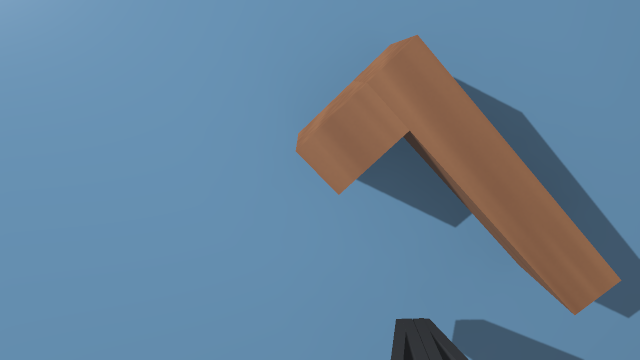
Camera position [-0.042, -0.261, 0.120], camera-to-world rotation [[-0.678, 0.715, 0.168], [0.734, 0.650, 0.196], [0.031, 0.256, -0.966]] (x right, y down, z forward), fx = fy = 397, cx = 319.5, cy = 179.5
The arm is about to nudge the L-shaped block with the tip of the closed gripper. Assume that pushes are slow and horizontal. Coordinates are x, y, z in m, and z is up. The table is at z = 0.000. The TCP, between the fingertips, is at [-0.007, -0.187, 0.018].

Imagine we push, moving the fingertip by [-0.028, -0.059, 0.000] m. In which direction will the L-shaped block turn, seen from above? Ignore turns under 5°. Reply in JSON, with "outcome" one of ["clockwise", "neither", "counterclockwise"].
{"outcome": "clockwise"}
